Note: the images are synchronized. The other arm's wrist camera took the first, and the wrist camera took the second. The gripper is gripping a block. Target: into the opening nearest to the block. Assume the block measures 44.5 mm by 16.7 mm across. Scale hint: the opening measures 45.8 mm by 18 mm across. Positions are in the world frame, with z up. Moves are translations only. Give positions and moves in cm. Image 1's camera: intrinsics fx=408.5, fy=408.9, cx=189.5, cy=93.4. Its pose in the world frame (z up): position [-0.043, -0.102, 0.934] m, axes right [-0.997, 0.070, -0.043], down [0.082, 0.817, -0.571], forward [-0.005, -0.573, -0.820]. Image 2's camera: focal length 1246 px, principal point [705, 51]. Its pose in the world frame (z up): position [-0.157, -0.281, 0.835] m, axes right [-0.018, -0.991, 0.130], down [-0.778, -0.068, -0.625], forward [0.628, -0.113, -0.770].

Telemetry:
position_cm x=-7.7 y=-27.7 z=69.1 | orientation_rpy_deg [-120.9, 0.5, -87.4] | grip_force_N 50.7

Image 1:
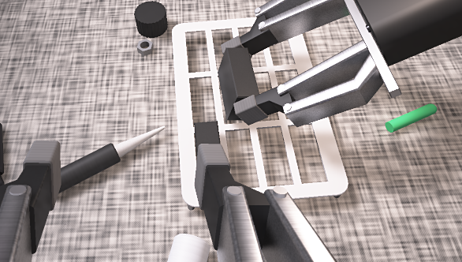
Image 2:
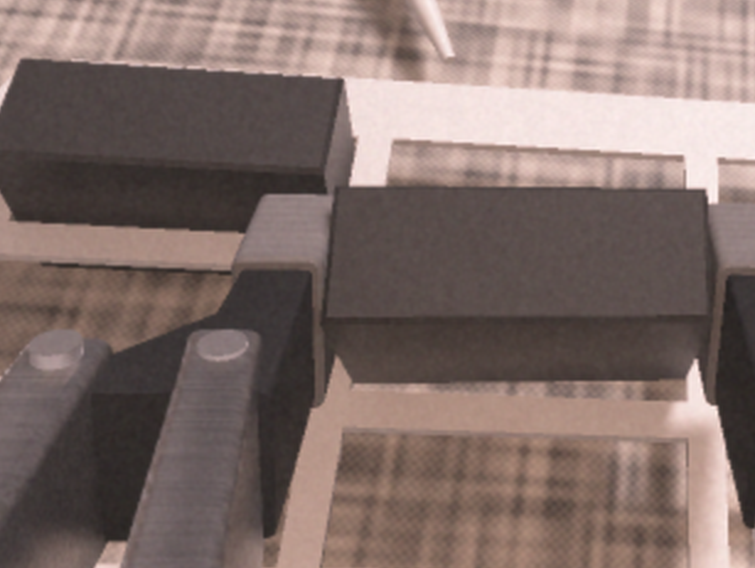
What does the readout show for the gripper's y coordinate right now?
-27.7

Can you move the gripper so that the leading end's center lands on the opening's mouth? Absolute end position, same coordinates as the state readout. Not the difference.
x=-7.7 y=-27.7 z=68.7
